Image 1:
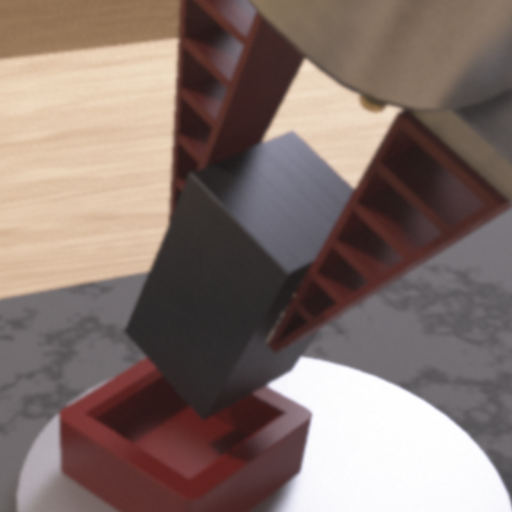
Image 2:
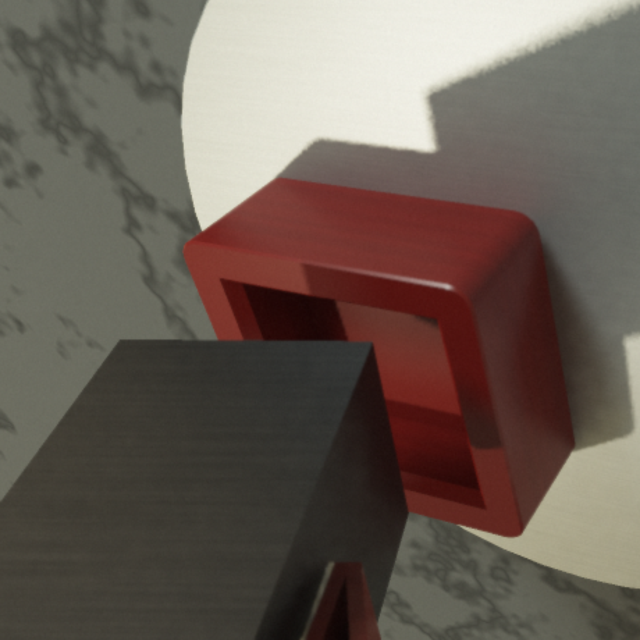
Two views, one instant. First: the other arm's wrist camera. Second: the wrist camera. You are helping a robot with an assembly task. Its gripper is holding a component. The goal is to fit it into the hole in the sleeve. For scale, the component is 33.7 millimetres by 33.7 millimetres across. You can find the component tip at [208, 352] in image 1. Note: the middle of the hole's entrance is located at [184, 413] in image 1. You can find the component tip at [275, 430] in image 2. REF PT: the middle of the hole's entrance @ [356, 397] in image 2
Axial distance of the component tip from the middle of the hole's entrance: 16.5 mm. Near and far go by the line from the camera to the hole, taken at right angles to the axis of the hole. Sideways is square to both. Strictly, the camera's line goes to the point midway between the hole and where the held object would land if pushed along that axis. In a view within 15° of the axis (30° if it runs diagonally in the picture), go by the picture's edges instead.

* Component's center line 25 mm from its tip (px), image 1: [242, 289]
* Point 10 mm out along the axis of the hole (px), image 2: [318, 439]
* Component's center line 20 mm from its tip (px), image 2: [222, 542]
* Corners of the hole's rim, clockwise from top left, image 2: [233, 290], [429, 327], [474, 499], [297, 454]
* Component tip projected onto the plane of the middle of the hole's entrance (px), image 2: [343, 359]
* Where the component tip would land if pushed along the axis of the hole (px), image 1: [203, 400]

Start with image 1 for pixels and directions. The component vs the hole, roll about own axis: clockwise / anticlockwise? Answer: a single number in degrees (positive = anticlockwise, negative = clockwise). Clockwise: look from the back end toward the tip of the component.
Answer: -4

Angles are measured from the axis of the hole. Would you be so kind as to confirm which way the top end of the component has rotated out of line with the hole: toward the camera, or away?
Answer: Toward

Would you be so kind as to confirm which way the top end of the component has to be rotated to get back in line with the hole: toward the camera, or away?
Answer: Away

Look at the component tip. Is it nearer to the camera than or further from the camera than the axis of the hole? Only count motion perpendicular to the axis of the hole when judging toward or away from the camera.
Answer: Further

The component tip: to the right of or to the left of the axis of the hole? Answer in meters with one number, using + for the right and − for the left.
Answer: 0.0048

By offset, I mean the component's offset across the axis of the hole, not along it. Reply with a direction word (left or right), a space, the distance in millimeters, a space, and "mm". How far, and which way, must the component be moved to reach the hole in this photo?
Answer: left 4.8 mm

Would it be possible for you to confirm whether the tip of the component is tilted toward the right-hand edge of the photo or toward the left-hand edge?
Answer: It is tilted toward the left-hand edge.

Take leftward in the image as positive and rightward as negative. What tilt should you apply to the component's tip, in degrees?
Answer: -15°
